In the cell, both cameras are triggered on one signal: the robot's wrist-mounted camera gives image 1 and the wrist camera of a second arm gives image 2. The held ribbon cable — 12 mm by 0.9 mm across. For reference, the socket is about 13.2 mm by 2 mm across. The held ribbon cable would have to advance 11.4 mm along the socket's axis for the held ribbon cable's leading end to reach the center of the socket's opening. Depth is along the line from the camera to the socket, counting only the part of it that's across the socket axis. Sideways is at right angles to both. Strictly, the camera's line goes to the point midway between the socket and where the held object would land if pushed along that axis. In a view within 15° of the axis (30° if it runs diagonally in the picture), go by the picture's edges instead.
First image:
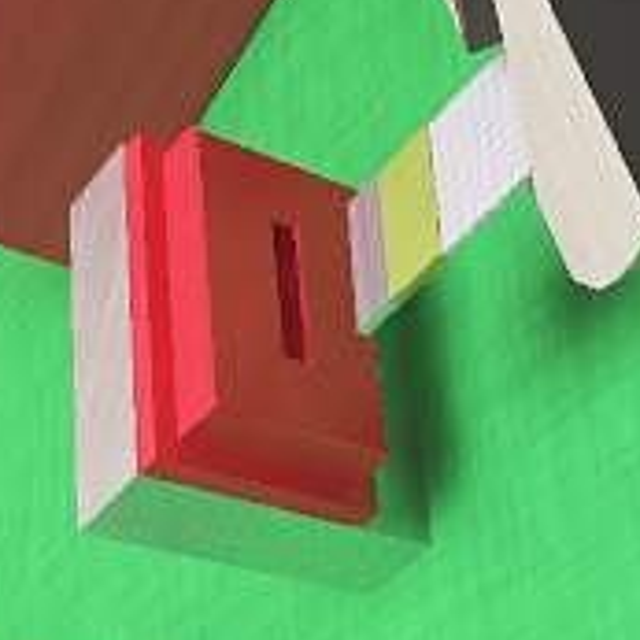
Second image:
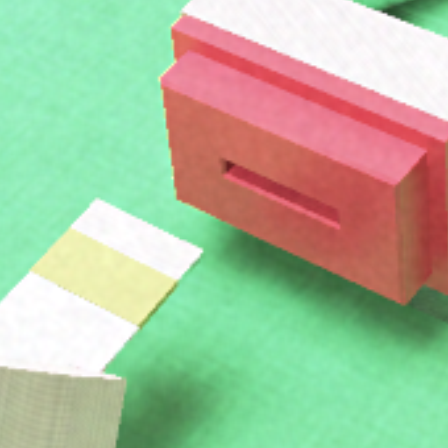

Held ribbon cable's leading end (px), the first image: x=357, y=269
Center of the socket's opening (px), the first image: x=291, y=288
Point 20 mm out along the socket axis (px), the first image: x=438, y=141
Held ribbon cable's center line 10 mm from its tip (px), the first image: x=438, y=188
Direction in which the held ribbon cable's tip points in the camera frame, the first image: [-0.63, 0.46, 0.62]
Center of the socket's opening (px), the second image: x=279, y=192
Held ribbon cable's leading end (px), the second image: x=149, y=227
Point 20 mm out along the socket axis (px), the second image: x=149, y=332
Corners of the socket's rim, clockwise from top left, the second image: x=222, y=160, x=336, y=211, x=337, y=226, x=224, y=175
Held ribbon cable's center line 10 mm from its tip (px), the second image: x=83, y=301
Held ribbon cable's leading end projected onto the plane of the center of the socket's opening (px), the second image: x=223, y=153
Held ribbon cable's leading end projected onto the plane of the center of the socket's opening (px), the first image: x=275, y=348
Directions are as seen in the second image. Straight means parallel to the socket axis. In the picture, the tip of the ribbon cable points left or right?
left
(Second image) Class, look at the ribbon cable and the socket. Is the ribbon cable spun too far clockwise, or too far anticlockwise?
clockwise
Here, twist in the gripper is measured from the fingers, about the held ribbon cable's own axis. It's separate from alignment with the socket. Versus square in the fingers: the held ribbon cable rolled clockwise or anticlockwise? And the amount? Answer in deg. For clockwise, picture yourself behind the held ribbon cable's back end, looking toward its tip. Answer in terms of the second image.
22.8° clockwise
